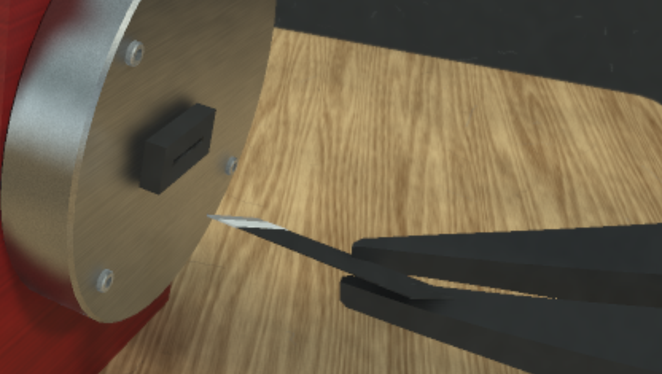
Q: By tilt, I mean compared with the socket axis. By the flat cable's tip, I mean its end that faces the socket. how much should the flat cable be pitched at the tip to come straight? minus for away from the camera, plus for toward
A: +32.2°
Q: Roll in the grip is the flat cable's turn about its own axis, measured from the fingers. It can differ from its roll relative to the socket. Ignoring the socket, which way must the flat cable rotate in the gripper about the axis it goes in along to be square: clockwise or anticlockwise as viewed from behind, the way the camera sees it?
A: anticlockwise
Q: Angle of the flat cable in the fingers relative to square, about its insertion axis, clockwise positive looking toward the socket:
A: +25.3°
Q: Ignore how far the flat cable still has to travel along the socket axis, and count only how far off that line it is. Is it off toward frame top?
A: No
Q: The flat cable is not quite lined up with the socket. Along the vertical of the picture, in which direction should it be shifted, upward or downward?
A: Upward
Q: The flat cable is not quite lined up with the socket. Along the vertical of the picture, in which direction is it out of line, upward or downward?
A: Downward
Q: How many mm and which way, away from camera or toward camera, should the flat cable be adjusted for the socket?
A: 4.3 mm toward the camera.
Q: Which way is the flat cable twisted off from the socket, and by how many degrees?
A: Clockwise, 18.5°
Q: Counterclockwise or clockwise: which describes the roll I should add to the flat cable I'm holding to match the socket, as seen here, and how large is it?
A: Counterclockwise, 18.5°.
